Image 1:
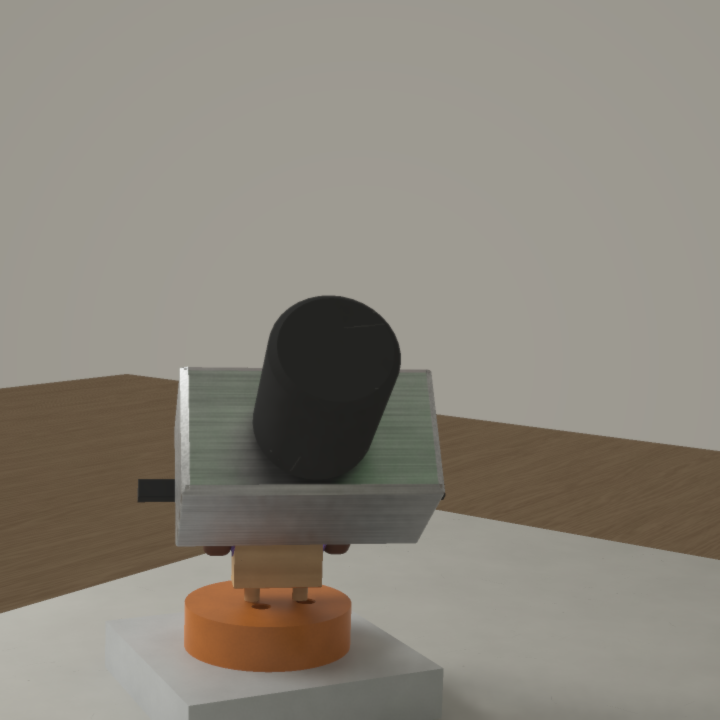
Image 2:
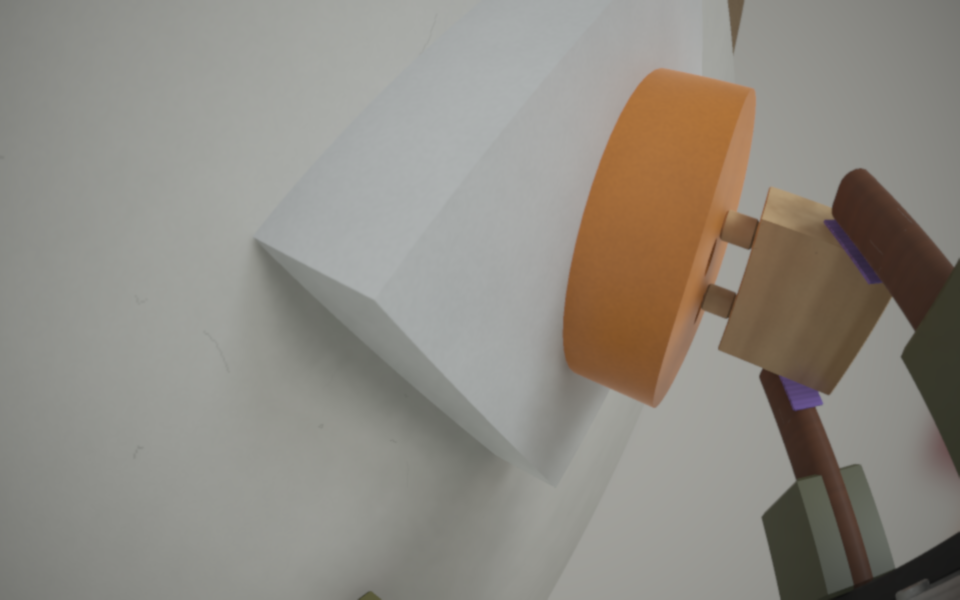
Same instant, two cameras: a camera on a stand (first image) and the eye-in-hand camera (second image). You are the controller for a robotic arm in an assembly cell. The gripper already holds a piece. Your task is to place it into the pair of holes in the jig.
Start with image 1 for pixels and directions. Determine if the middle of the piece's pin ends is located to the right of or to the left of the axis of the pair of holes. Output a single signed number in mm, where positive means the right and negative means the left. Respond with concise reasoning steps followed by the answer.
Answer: Leading end at (275, 600), pair of holes at (283, 603)
Gap along the axis ≈ 0.2 mm
Pushed straight in, it lands at (275, 600)
Its miss has a component of 8.2 px to the left
Scale that way ≈ 2.11 px/mm
Offset = 8.2 / 2.11 = 3.9 mm
Final answer: -3.9
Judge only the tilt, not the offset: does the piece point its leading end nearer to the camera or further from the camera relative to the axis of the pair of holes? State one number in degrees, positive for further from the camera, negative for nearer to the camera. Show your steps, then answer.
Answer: If it were straight, the piece would be seen about 73° from end-on
It's seen about 73° from end-on
Its rear end leans 73 - 73 = 0°
Final answer: 0
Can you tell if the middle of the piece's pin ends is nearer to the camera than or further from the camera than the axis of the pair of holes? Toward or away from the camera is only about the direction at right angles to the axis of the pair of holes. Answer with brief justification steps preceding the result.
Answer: Image 1: leading end at (275, 600), pair of holes at (283, 603)
Image 2: leading end at (713, 262), pair of holes at (705, 285)
Let g be the gap along the axis, d the offset away from image 1's camera, and s the offset to the right in image 1
s ≈ -3.9 mm
In image 1 it looks 1.6 mm out along the axis: 0.96 g + 0.29 d = 1.6
In image 2 it looks -6.1 mm across the axis (down is positive): -0.56 d + 0.83 s = -6.1
Solving: g = 0.1 mm, d = 5.1 mm
Final answer: further
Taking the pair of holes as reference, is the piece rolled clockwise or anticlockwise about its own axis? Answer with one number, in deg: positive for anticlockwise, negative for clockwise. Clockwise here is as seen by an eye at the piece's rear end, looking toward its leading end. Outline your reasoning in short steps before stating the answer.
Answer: Across its leading end, its midline runs from (244, 600) to (307, 599)
Matched to the pair of holes, that would run from (246, 603) to (304, 597)
So it's rolled about 17° clockwise
Final answer: -17
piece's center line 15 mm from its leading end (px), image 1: (276, 569)
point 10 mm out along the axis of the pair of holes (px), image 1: (284, 583)
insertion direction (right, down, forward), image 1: [-0.03, 0.99, 0.11]
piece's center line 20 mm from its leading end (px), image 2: (788, 290)
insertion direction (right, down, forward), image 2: [-0.81, -0.34, 0.47]
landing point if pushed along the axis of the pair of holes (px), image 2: (713, 262)
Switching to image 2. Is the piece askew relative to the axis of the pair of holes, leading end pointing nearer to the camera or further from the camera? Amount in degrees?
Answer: 0°
